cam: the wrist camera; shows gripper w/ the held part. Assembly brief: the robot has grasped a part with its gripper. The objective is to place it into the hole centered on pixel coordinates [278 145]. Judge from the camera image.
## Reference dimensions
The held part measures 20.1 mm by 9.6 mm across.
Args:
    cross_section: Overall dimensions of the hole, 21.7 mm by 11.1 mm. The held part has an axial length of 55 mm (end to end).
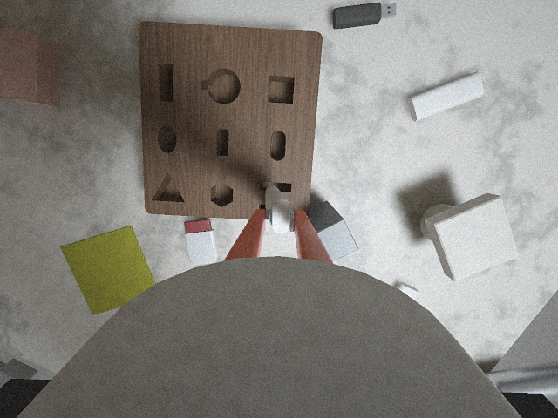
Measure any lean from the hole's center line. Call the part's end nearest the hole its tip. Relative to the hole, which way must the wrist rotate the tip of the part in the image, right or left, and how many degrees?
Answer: Right, 7.0 degrees

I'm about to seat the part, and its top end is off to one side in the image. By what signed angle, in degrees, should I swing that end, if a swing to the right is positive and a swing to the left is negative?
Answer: -7.0°

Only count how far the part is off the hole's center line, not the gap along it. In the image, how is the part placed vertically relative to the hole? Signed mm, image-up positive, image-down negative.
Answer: -38.1 mm

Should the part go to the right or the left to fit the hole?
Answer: It should go to the right.

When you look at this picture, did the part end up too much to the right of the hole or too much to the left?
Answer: left
